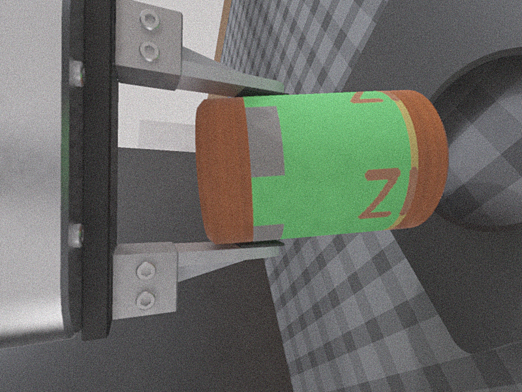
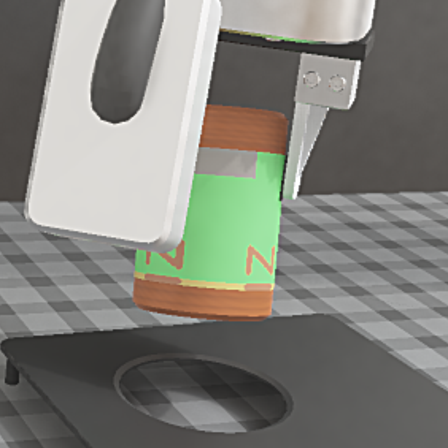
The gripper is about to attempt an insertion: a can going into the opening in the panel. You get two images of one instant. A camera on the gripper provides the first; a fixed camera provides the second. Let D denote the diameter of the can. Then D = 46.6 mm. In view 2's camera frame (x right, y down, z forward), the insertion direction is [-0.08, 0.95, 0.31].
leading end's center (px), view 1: [404, 160]
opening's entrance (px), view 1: [482, 143]
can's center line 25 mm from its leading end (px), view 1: [335, 165]
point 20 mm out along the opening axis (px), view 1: [440, 138]
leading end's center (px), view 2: [200, 312]
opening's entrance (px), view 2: [202, 390]
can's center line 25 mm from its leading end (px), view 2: [207, 239]
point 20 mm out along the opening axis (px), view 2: [210, 335]
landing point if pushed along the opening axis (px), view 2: [192, 374]
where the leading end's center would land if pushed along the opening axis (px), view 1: [451, 164]
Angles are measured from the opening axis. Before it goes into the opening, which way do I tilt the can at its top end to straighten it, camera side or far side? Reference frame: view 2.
Camera side
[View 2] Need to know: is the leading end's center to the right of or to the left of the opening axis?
left
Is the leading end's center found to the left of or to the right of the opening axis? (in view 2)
left
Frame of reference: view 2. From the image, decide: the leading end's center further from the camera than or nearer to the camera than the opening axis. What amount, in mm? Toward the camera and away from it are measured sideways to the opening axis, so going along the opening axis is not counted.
further, 11.7 mm
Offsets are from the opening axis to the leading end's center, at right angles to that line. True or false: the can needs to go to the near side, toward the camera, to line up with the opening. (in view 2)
True
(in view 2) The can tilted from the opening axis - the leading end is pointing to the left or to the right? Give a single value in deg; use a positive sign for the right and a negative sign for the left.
3
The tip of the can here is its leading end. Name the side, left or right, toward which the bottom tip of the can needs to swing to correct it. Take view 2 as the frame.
left
